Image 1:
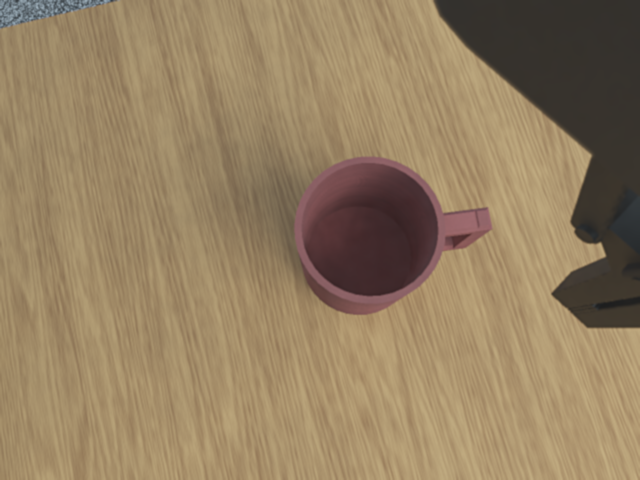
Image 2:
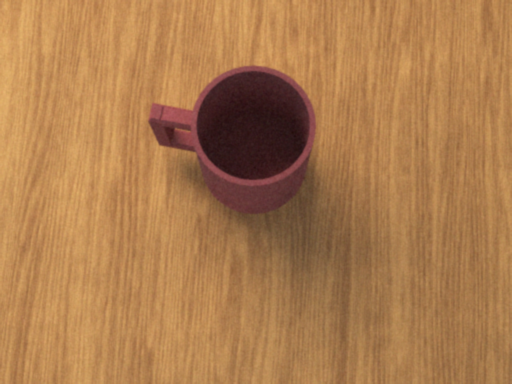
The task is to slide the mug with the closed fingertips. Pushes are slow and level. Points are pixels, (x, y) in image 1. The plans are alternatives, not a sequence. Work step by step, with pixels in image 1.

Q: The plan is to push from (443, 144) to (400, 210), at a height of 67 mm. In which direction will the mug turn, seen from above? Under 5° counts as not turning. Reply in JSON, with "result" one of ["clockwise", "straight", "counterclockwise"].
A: Center of mass: (372, 245)
Looking along the push, its line passes 3 mm left of the center of mass.
That leaves almost no lever to turn it.
Answer: {"result": "straight"}

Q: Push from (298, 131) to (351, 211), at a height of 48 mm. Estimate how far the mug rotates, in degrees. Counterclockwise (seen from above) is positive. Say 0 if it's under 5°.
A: Center of mass: (372, 245)
Looking along the push, its line passes 1 mm right of the center of mass.
That leaves almost no lever to turn it.
Answer: 0
